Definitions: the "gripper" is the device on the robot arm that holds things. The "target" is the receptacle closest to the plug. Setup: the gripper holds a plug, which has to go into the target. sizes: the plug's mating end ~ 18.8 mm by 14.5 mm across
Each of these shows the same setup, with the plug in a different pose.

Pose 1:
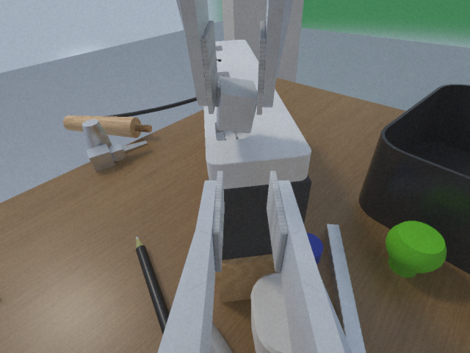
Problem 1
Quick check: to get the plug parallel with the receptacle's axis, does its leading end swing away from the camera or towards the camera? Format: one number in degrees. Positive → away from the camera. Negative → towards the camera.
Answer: +1

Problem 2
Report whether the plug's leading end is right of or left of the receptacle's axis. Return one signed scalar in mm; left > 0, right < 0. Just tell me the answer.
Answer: -1.4
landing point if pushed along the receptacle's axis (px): [233, 141]
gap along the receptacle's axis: 10.3 mm

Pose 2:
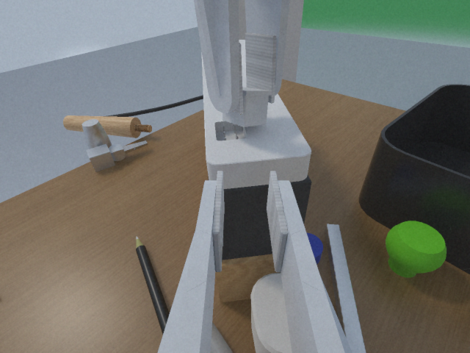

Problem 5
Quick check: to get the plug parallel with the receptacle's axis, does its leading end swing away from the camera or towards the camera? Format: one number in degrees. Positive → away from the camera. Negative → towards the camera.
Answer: +17

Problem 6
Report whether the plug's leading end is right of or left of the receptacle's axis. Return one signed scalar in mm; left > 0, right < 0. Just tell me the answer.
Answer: -6.9
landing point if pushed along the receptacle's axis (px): [243, 128]
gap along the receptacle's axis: 3.5 mm

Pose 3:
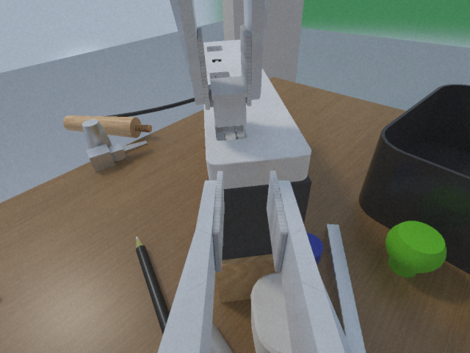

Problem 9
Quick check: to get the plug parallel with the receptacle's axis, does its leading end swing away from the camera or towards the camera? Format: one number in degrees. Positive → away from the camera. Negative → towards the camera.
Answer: 0

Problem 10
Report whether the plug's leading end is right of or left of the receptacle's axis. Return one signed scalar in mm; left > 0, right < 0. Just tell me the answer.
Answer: 0.0
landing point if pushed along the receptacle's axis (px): [230, 129]
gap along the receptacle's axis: 6.8 mm

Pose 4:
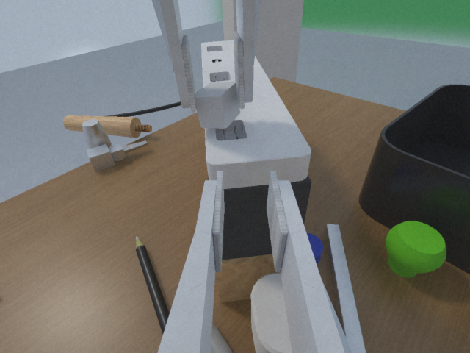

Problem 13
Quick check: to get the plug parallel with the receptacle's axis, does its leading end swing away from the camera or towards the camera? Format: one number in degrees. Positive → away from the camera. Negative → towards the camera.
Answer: +5

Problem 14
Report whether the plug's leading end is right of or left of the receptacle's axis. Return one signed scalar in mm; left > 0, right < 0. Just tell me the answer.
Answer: +4.1
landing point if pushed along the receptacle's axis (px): [221, 126]
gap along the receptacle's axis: 3.7 mm

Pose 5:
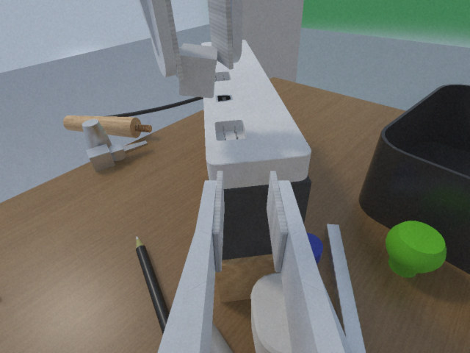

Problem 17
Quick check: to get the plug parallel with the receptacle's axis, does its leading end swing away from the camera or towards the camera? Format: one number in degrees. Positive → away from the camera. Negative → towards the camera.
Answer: +1

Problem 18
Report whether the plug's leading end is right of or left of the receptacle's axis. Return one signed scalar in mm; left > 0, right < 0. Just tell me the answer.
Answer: +13.3
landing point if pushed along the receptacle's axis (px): [203, 132]
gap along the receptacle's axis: 22.3 mm
